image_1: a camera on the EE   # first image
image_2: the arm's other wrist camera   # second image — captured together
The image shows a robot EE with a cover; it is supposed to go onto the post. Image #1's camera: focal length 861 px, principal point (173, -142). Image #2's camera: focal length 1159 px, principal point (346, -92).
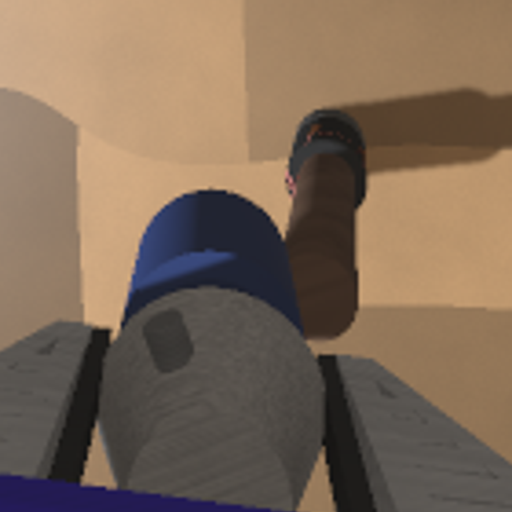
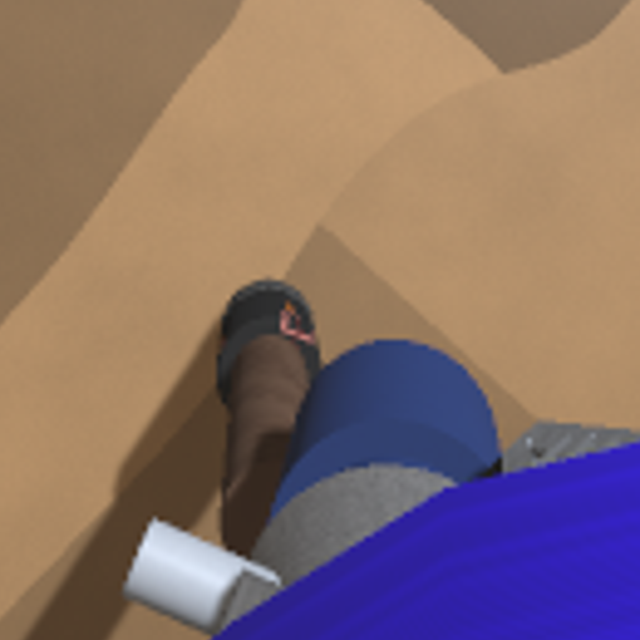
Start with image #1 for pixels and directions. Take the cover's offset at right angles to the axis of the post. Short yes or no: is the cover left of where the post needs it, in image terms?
Yes

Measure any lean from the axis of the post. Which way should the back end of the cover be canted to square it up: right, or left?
It should be canted left.

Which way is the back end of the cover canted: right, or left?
It's canted right.

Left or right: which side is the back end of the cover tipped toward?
Right
